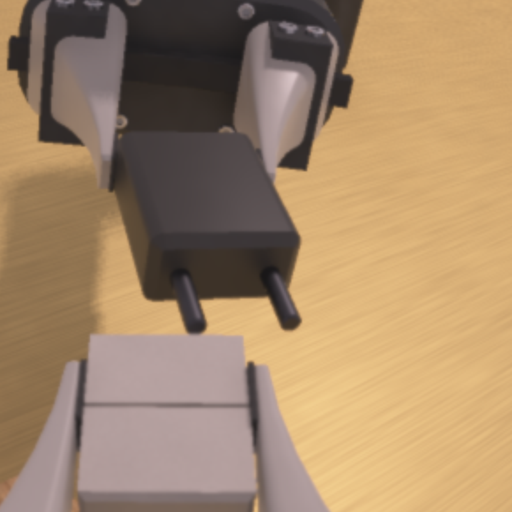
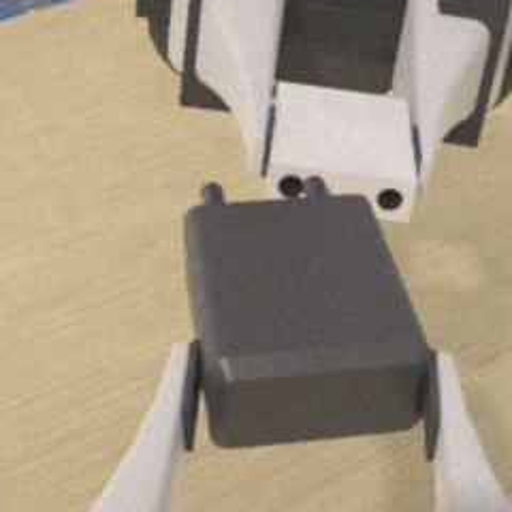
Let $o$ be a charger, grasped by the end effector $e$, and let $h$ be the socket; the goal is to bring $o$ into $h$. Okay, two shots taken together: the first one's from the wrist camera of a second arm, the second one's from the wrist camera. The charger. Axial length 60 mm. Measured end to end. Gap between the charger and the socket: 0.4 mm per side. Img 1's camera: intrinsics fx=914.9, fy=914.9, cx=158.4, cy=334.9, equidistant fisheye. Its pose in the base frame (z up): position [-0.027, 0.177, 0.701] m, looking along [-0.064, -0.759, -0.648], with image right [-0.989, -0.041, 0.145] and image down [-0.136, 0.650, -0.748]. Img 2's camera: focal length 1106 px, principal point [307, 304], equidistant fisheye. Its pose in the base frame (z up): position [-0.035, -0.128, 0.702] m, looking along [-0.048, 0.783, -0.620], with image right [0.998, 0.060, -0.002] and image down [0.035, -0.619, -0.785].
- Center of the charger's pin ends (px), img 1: [245, 326]
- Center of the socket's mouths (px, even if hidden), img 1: [166, 352]
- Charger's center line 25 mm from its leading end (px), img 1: [214, 247]
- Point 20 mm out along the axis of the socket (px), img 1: [166, 284]
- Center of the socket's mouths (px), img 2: [340, 193]
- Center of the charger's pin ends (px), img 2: [262, 187]
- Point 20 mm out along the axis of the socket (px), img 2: [341, 251]
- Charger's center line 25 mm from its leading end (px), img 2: [283, 264]
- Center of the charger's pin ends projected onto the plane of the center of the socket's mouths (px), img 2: [264, 173]
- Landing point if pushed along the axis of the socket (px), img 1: [246, 345]
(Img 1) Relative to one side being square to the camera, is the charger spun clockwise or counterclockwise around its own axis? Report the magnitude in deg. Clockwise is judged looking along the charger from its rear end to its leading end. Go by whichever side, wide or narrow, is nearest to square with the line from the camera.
Counterclockwise, 25 deg
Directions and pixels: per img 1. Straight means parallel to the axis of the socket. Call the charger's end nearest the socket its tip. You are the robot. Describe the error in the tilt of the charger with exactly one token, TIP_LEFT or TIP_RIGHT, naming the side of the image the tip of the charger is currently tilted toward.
TIP_RIGHT
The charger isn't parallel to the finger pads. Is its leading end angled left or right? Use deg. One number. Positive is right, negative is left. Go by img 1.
+12
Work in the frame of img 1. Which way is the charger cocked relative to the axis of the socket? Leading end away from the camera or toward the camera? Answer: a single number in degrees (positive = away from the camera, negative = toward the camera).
+1
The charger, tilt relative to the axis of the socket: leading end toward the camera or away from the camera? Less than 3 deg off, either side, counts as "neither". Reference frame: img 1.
neither
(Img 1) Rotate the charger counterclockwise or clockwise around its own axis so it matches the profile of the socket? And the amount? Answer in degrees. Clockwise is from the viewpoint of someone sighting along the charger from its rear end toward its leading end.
Clockwise, 6 deg
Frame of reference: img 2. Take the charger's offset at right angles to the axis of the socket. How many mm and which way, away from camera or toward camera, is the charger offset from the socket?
3.5 mm toward the camera.
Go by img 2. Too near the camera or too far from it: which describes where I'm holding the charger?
Too near the camera.
